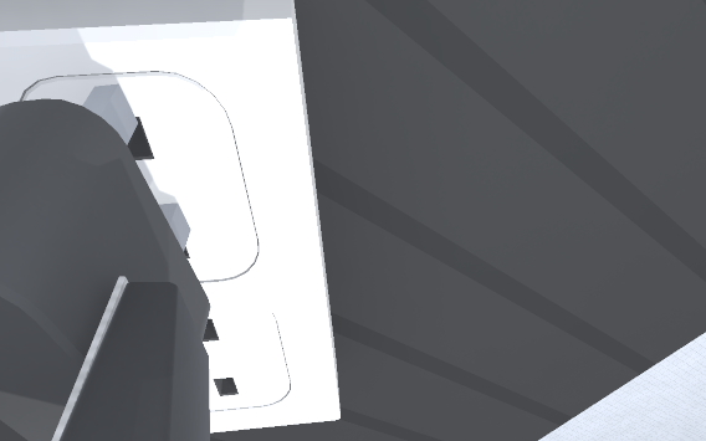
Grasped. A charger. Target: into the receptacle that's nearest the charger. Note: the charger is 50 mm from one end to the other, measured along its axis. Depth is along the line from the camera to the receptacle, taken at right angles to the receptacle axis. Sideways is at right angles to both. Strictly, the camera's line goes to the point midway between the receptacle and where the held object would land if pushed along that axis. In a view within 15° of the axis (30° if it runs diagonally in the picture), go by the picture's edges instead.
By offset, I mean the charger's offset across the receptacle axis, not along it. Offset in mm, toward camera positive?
7 mm
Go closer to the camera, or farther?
Farther.
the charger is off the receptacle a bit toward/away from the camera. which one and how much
toward, 7 mm
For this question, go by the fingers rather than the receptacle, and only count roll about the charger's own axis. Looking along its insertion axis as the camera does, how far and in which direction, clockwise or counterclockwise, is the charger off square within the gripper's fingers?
It's 6° counterclockwise off square in the fingers.
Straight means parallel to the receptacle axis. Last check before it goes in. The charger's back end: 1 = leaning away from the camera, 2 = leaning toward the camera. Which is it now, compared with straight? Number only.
1
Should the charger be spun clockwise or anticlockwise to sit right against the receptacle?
clockwise
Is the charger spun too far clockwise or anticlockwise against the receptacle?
anticlockwise
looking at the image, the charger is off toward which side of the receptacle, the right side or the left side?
the left side
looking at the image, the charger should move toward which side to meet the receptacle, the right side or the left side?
the right side
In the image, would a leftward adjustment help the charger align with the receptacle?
No
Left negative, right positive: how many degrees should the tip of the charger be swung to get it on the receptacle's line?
-4°
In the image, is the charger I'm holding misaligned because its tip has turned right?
Yes
